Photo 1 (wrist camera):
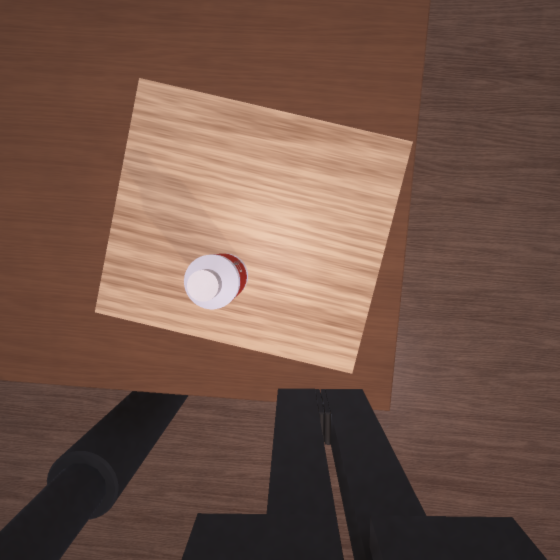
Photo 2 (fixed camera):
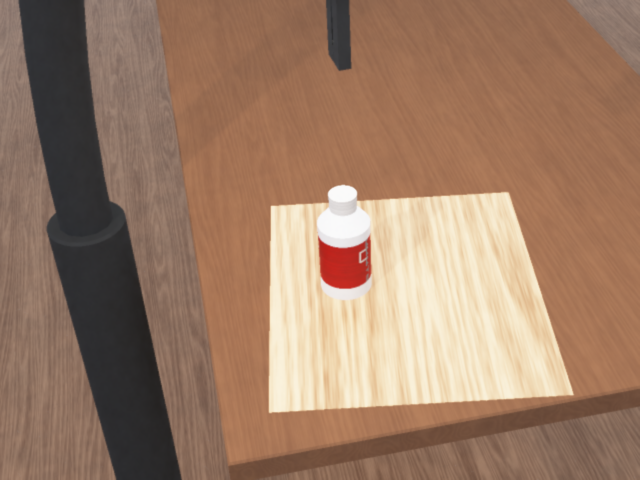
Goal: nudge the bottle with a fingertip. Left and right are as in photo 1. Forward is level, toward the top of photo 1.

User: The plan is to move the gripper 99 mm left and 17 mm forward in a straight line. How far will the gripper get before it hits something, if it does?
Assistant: All the way
